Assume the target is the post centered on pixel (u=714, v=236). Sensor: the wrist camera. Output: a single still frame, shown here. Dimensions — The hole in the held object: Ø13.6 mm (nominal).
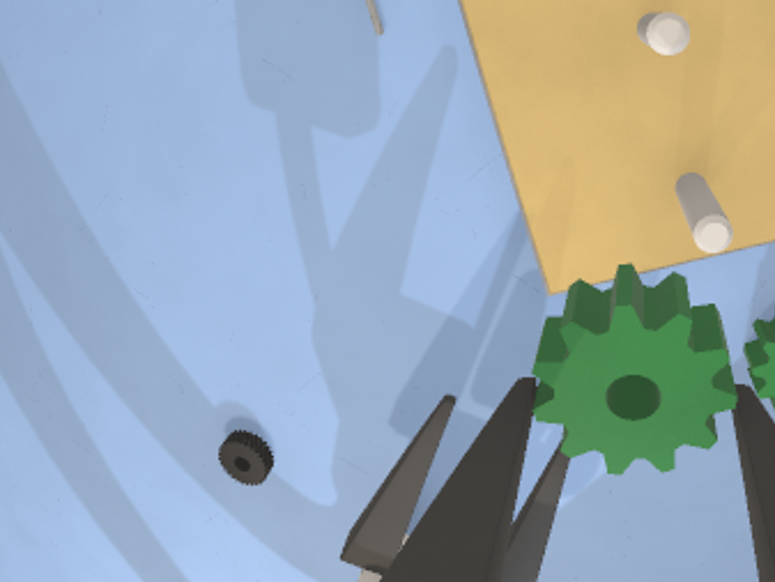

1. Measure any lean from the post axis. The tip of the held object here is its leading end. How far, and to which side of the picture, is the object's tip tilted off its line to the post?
3° to the right
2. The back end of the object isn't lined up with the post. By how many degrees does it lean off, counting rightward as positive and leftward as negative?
-3°
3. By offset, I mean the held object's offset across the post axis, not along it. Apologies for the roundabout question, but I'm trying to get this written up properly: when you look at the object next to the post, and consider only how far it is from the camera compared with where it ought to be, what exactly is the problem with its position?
It's too far from the camera
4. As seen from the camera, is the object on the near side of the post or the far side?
far
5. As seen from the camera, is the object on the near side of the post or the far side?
far
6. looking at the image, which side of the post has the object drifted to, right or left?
left
